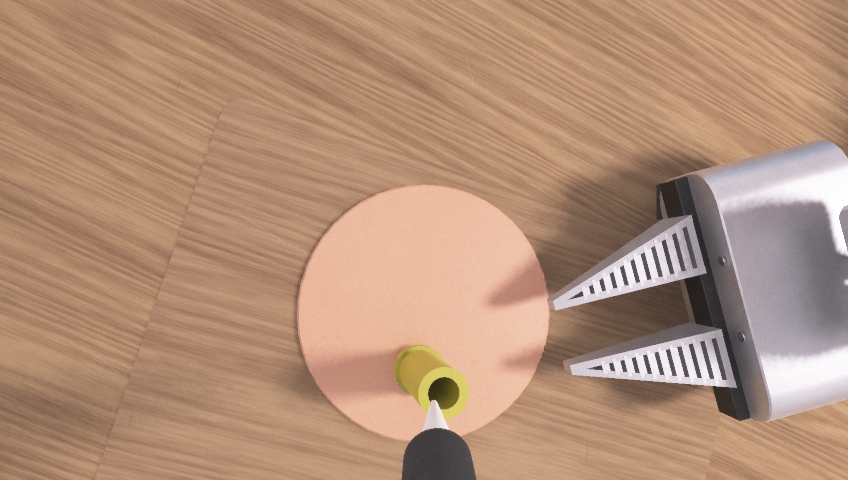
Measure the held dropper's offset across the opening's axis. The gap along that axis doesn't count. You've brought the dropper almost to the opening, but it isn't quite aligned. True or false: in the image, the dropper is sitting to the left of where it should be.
True

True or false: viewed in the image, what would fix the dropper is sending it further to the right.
True

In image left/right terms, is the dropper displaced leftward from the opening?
Yes

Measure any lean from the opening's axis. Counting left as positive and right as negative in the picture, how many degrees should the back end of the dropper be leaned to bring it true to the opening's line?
-10°

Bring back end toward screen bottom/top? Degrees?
Toward screen top, 4°

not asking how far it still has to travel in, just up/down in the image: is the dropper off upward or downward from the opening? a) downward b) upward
b

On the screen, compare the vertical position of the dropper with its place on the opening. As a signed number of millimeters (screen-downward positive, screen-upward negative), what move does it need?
+1.0 mm

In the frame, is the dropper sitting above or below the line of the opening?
Above
